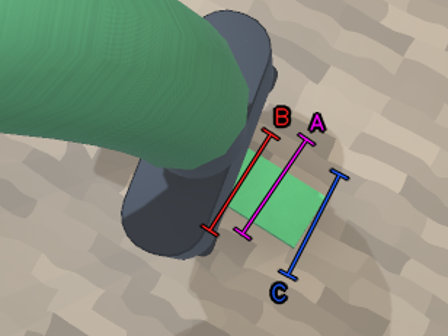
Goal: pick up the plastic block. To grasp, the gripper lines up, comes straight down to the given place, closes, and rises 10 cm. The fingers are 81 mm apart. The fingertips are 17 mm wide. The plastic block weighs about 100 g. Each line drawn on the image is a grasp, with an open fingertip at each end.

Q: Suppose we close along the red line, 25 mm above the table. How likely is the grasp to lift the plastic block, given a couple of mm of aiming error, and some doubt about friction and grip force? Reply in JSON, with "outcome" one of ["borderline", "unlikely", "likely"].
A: {"outcome": "likely"}
